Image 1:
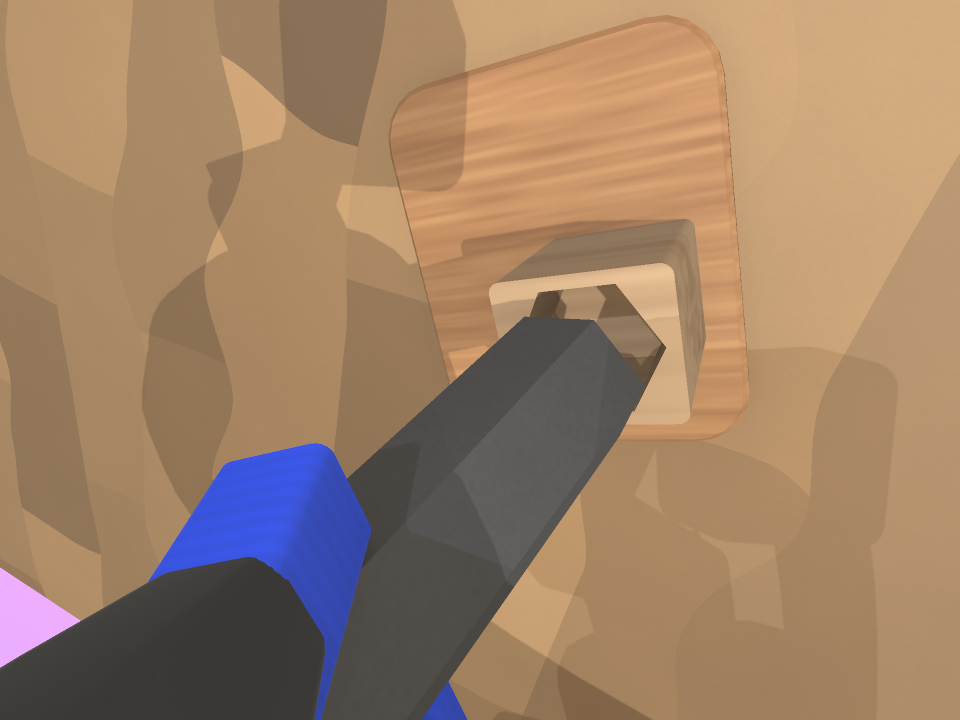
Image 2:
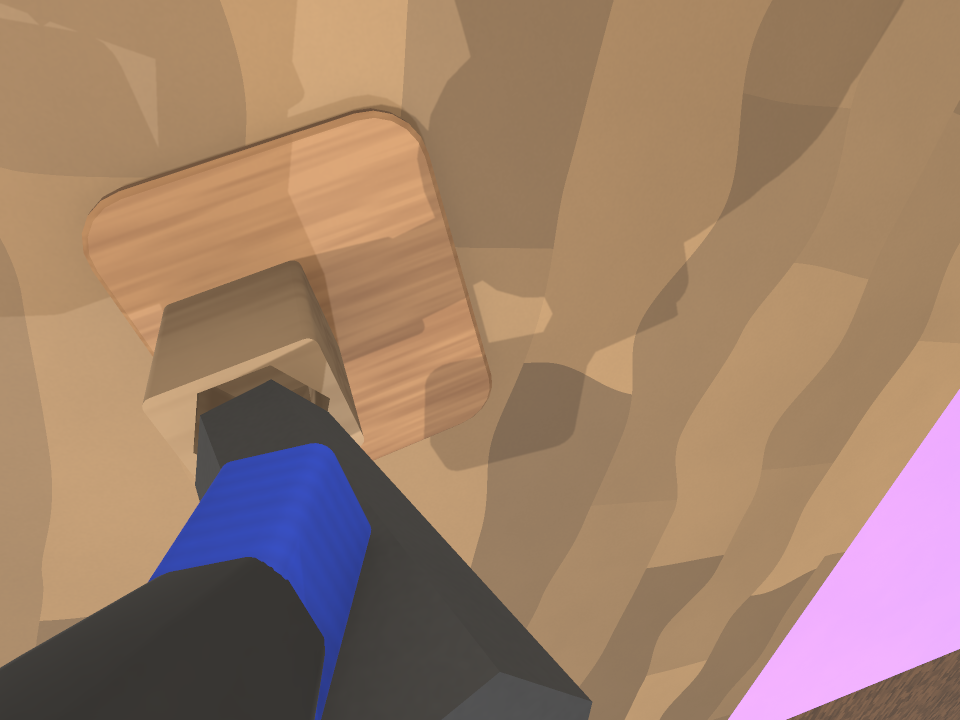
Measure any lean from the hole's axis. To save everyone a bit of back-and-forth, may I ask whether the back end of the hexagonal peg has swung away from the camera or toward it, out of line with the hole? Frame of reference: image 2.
Toward

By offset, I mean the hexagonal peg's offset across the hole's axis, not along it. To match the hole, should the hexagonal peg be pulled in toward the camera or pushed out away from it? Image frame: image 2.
Pushed out

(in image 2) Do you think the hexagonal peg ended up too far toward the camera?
Yes

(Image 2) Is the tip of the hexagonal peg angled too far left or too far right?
Too far left

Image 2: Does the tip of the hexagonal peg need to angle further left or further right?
Further right

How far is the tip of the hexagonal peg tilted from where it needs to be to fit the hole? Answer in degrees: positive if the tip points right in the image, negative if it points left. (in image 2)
-11°
